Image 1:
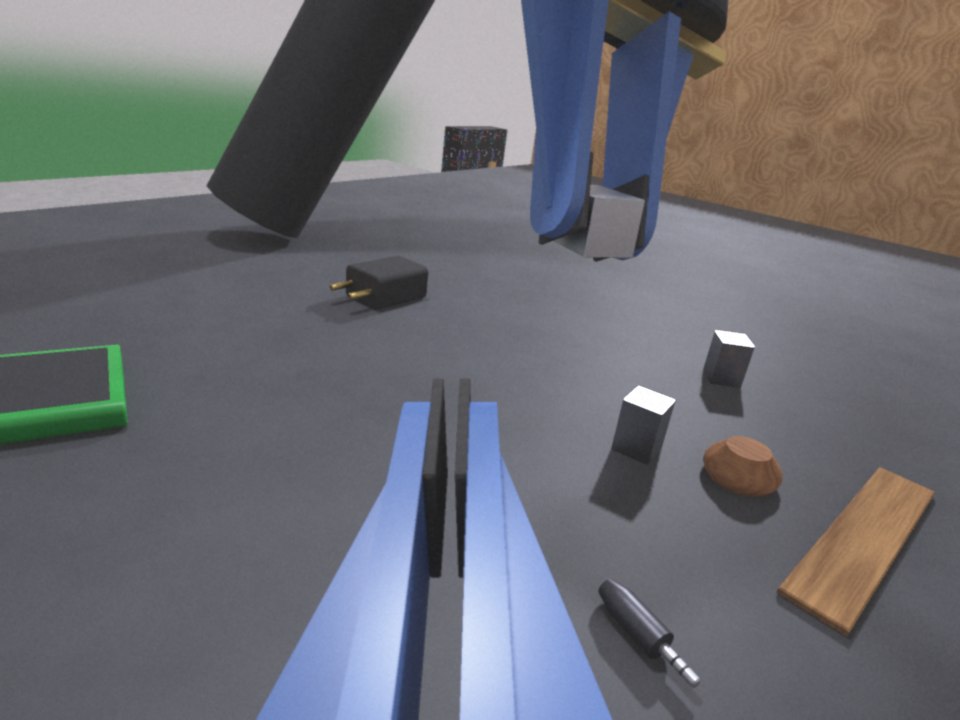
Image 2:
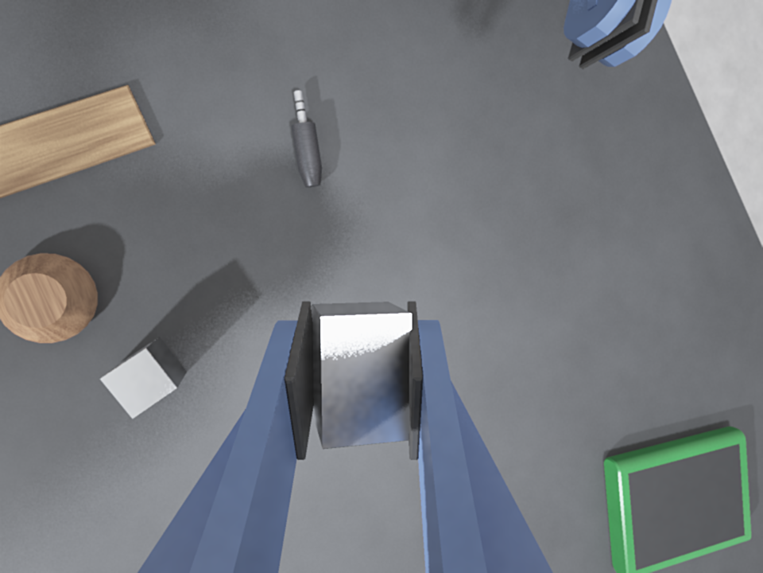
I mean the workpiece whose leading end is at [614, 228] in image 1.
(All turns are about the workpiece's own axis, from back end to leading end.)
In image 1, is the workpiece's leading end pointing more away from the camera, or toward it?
Toward
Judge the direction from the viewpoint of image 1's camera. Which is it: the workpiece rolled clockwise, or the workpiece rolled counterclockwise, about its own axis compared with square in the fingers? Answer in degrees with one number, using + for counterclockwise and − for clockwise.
14
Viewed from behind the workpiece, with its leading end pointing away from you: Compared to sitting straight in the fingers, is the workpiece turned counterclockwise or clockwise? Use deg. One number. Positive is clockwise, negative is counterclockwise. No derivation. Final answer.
14
